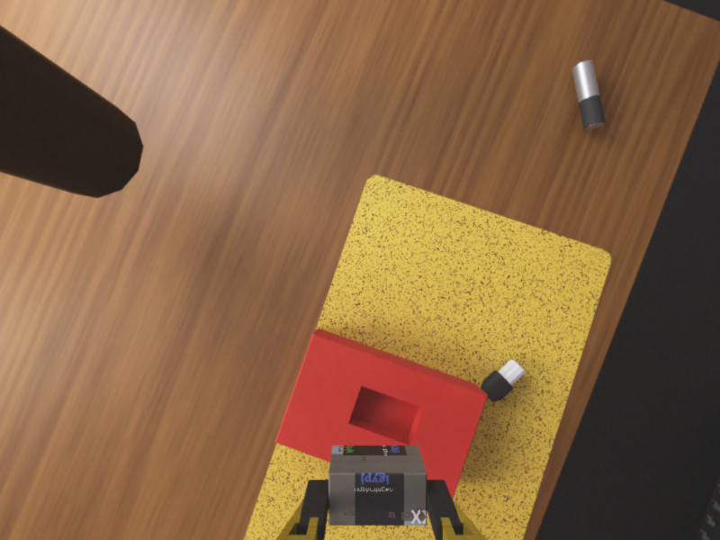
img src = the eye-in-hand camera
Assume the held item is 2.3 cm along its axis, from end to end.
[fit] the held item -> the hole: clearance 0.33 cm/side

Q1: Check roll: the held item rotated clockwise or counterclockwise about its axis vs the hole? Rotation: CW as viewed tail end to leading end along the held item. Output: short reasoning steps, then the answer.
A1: Across its leading end, its midline runs from [334, 467] to [416, 467]
Matched to the hole, that would run from [336, 454] to [414, 481]
So it's rolled about 19° counterclockwise
Final answer: Counterclockwise

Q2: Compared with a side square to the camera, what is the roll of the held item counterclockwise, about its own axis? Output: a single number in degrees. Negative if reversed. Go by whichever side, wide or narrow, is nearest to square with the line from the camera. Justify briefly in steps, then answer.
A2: Across its leading end, its midline runs from [334, 467] to [416, 467]
Square to the camera, that would run from [334, 470] to [416, 464]
So it's rolled about 4° clockwise
Final answer: -4

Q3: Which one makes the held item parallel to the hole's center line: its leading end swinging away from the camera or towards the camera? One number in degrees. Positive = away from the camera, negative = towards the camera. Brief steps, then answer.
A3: If it were straight, the held item would be seen about 28° from end-on
It's seen about 30° from end-on
Its tail end leans 30 - 28 = 2° away from the camera, so its leading end points towards the camera
Final answer: 2

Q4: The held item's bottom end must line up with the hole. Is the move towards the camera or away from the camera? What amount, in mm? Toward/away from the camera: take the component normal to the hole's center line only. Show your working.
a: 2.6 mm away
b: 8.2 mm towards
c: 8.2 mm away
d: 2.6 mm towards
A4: Leading end at [375, 467], hole at [385, 415]
Gap along the axis ≈ 82.7 mm
Pushed straight in, it lands at [372, 405]
Its miss has a component of 11.6 px towards the camera
Scale that way ≈ 1.42 px/mm
Offset = 11.6 / 1.42 = 8.2 mm
Final answer: c
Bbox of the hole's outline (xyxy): [348, 385, 423, 445]
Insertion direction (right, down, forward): [0.02, 0.04, 1.00]
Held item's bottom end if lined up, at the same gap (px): [395, 483]
